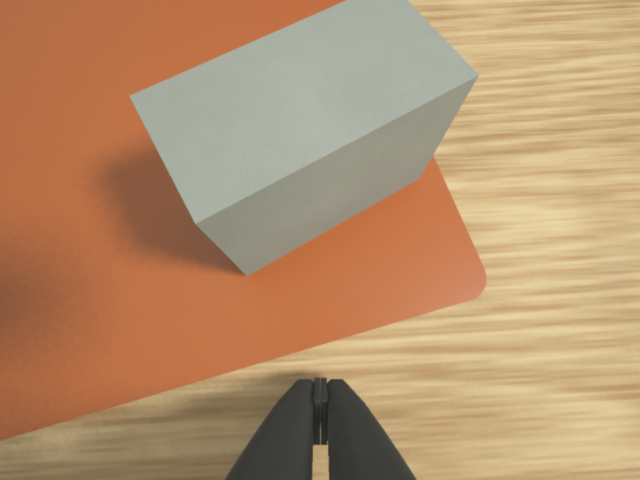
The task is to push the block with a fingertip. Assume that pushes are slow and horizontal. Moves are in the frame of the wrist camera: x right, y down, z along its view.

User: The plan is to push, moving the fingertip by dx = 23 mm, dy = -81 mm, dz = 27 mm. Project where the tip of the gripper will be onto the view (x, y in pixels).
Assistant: (373, 180)

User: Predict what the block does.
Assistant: It slides, and turns counterclockwise by about 20° (seen from above).
